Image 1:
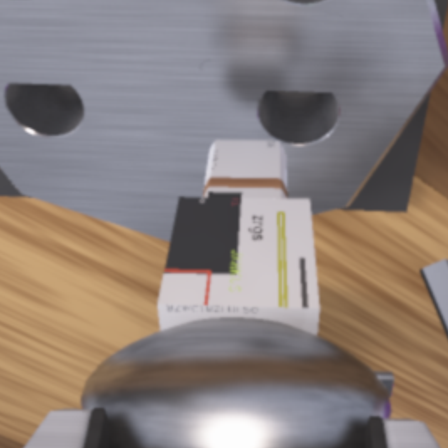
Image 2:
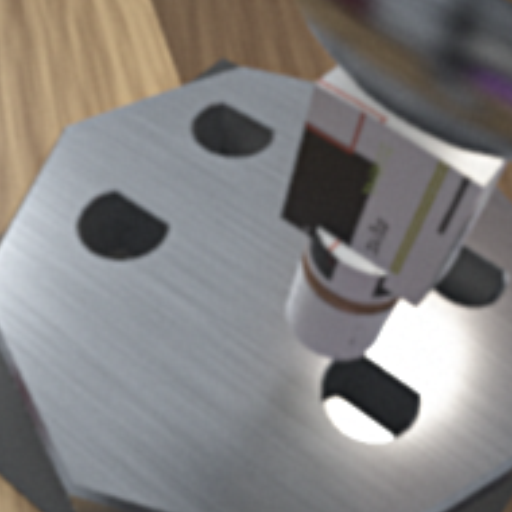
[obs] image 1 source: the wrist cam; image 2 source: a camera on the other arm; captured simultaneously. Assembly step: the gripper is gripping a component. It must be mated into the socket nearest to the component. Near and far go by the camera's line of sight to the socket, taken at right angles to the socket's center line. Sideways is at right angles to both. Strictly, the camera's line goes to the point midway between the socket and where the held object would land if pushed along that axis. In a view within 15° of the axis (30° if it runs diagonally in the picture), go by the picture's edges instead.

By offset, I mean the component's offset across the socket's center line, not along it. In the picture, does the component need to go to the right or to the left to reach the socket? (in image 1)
It needs to go to the right.

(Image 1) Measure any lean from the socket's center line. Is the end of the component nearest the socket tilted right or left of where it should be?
left

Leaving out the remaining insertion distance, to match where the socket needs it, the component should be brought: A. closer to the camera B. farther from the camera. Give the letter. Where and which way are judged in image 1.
A

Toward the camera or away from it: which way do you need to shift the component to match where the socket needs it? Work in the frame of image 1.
Toward

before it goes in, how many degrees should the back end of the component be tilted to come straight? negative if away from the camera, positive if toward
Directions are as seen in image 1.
-4°

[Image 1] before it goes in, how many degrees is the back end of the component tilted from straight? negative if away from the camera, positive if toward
+4°

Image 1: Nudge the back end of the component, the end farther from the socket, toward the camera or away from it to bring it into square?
Away from it
